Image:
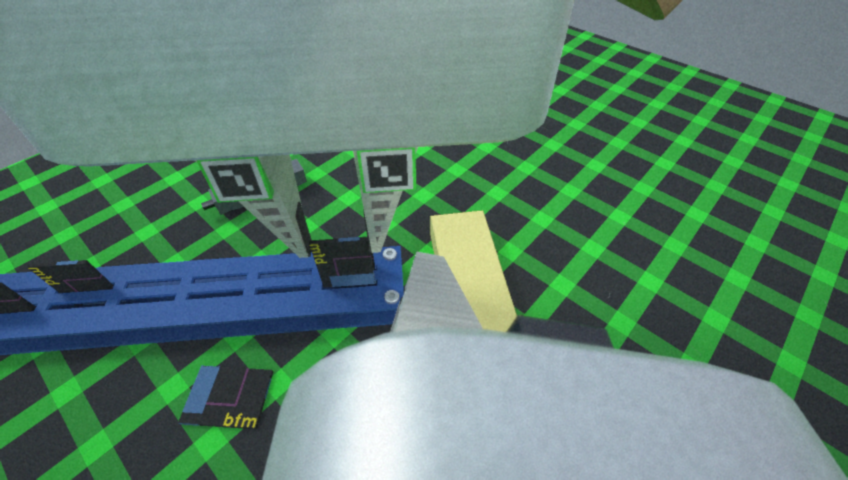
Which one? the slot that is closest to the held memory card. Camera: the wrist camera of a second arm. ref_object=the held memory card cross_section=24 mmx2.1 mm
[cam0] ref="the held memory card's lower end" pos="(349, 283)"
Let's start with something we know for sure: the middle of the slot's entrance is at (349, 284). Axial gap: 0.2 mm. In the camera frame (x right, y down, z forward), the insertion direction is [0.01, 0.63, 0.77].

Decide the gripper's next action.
It's lined up and straight, so slide it straight in.
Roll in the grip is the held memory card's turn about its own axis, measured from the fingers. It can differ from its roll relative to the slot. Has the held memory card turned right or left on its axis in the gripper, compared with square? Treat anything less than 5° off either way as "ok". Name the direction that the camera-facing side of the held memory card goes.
ok
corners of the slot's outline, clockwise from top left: (323, 283), (376, 279), (376, 284), (323, 288)
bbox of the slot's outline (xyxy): [323, 279, 376, 288]
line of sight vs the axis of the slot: 35°
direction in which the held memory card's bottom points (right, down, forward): [0.01, 0.64, 0.77]
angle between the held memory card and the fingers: 2°
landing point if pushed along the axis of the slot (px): (349, 284)
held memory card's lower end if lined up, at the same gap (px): (349, 284)
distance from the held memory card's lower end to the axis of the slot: 0 mm
